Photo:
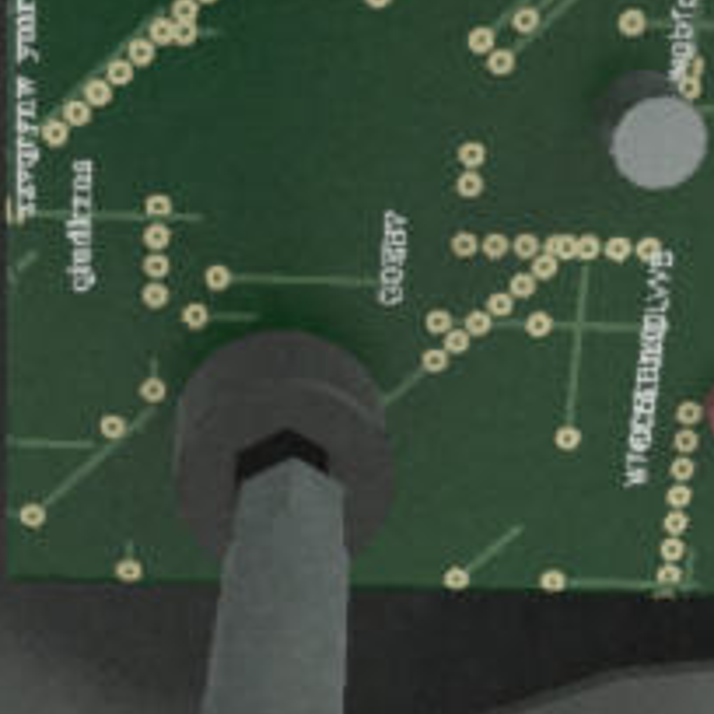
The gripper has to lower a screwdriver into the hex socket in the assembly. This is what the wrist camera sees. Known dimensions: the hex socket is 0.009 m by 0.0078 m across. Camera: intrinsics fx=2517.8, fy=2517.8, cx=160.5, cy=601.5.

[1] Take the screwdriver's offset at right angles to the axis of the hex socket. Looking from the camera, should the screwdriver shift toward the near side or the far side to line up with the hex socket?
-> Far side

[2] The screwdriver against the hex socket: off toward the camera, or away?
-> toward the camera

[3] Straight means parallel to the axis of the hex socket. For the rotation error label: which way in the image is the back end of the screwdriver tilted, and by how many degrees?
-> Left, 5°

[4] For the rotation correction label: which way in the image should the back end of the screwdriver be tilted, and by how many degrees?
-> Right, 5°

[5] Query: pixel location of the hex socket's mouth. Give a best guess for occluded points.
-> (285, 484)

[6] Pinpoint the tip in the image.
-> (292, 508)

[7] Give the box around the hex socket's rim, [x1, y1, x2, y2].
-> [234, 432, 337, 534]

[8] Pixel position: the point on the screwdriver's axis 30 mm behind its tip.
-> (274, 701)

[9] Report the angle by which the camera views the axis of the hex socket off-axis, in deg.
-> 23 degrees

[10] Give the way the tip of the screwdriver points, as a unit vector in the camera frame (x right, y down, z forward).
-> [0.08, -0.43, 0.90]

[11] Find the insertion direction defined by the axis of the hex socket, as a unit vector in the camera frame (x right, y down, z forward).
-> [0.00, -0.43, 0.90]

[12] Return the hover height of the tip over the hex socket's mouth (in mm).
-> 9 mm

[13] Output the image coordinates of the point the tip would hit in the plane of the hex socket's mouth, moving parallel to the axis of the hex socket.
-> (286, 461)

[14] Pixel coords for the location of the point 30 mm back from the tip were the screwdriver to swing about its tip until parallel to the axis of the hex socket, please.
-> (314, 700)
